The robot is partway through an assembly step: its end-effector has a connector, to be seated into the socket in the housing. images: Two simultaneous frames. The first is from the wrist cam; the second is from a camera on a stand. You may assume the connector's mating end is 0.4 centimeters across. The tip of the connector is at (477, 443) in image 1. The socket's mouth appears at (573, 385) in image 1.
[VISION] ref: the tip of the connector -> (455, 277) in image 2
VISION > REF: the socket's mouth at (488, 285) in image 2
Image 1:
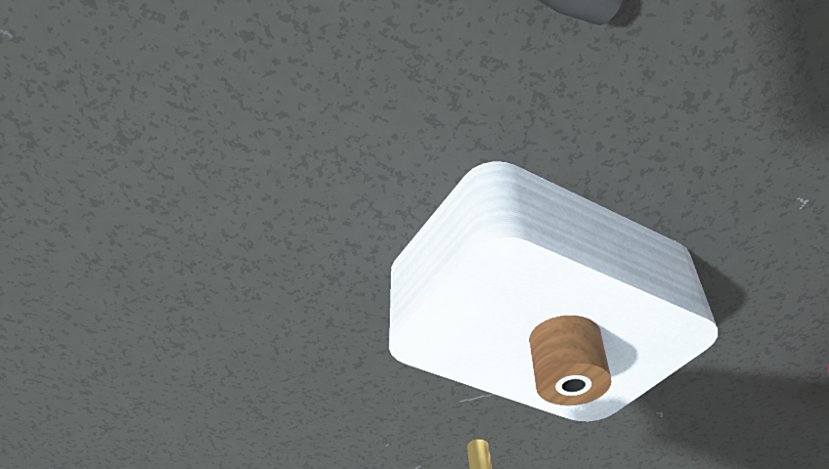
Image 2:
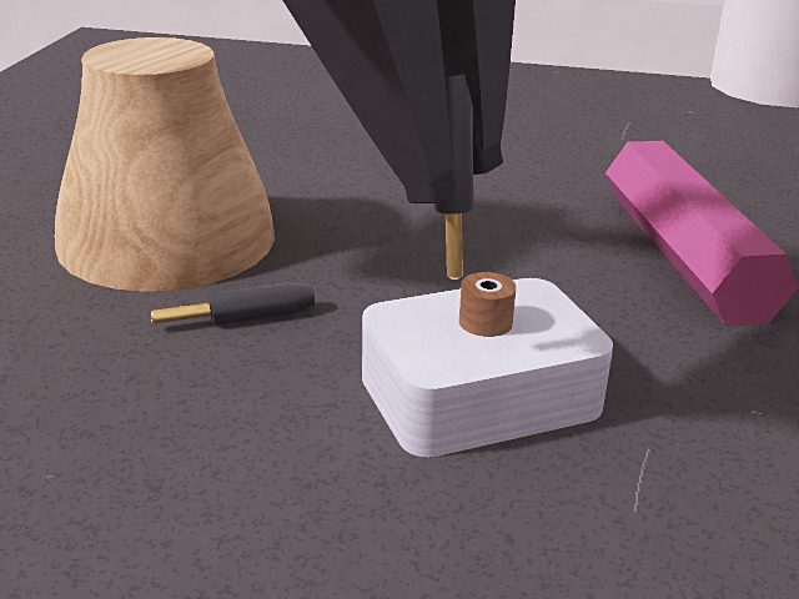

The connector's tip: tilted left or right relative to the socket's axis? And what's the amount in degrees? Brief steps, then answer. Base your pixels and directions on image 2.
Tip at (455, 277)
30 mm back along its center line: (452, 158)
If it were straight, that would be at (462, 163)
The difference has a component of 10.9 px left
At about 4.3 px/mm, that's 10.9 / 4.3 = 2.5 mm
Its tail end leans asin(2.5 / 30) = 5° that way, so its tip points right
Final answer: 5° right
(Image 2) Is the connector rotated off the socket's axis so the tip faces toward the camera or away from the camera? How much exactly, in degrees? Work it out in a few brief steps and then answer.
If it were straight, the connector would be seen about 61° from end-on
It's seen about 68° from end-on
Its tail end leans 68 - 61 = 7° away from the camera, so its tip points toward the camera
Final answer: 7° toward
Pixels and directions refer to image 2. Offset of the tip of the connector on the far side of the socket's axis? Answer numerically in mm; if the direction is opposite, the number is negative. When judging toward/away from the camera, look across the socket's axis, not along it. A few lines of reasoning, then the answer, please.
Image 2: tip at (455, 277), socket at (488, 285)
Image 1: tip at (477, 443), socket at (573, 385)
Let g be the gap along the axis, d the offset away from image 2's camera, and s the offset to the right in image 2
s ≈ -8.8 mm
In image 2 it looks 1.3 mm out along the axis: 0.87 g + 0.49 d + 0.01 s = 1.3
In image 1 it looks -19.3 mm across the axis (right is positive): 0.95 d + 0.32 s = -19.3
Solving: g = 11.4 mm, d = -17.4 mm
Final answer: -17.4
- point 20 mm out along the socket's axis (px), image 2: (494, 217)
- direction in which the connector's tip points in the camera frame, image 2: [0.05, 0.91, 0.40]
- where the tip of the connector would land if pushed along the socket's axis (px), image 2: (452, 316)
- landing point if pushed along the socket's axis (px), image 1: (473, 391)
